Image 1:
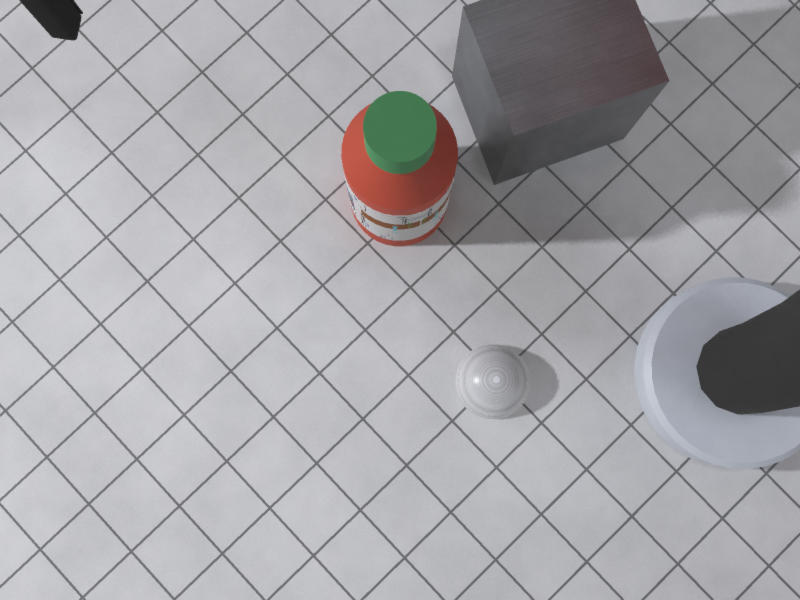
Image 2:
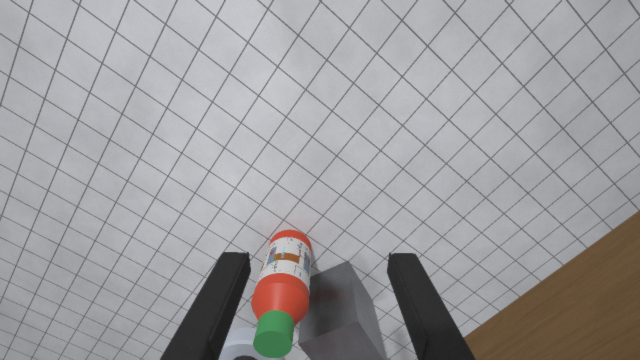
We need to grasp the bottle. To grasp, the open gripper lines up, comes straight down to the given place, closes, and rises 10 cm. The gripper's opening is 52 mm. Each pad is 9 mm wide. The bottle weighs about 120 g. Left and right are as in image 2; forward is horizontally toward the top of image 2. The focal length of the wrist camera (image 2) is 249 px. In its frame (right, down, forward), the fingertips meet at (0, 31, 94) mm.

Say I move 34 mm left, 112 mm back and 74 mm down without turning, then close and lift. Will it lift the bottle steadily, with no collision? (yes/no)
yes

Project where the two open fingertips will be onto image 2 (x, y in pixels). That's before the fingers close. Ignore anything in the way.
(246, 314) and (310, 314)

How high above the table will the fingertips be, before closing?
89 mm

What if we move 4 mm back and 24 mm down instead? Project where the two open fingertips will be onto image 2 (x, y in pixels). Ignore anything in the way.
(264, 234) and (374, 235)

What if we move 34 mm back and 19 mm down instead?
(267, 291) and (371, 292)

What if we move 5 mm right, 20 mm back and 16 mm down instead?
(273, 274) and (385, 274)

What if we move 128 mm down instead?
(289, 163) and (349, 163)

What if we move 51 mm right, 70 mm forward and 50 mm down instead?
(372, 66) and (483, 67)

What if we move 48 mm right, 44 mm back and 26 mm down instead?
(359, 296) and (455, 297)

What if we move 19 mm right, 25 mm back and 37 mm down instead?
(307, 253) and (400, 254)

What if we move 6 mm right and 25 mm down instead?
(277, 227) and (387, 228)
